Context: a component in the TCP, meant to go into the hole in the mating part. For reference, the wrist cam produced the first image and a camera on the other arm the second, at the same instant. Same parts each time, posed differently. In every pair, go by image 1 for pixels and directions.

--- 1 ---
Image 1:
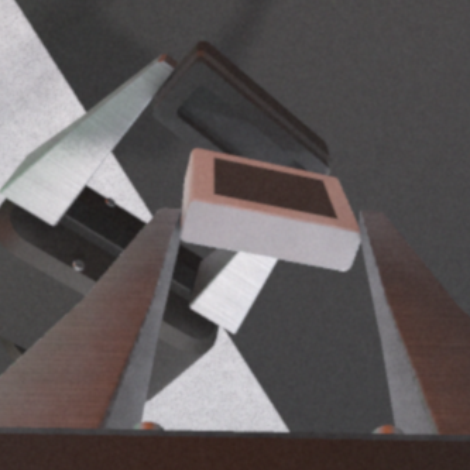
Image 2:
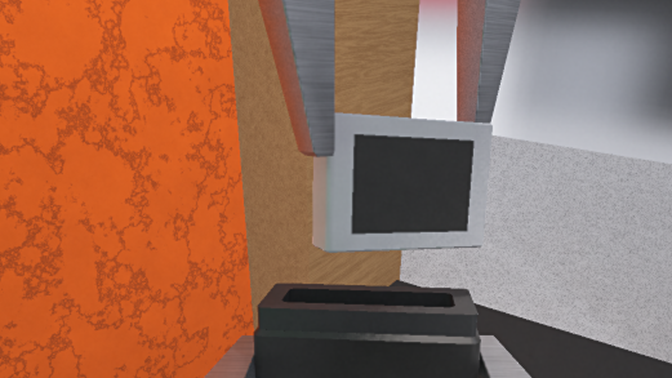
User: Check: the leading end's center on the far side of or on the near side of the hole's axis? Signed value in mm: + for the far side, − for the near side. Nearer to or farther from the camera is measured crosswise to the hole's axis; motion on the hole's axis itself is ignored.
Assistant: 7

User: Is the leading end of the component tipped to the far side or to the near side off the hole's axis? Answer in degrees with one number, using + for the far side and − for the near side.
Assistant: 1

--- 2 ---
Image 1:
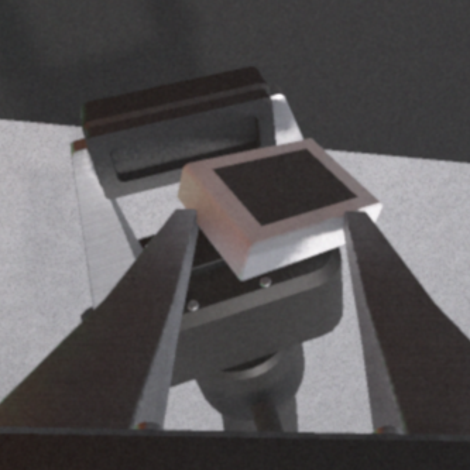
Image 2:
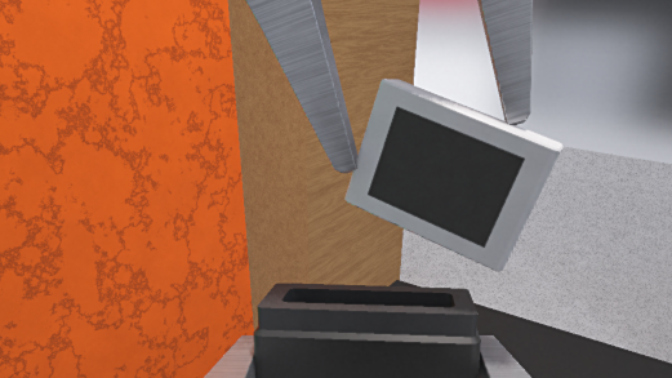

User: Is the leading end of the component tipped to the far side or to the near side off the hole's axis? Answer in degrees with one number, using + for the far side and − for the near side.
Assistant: -13
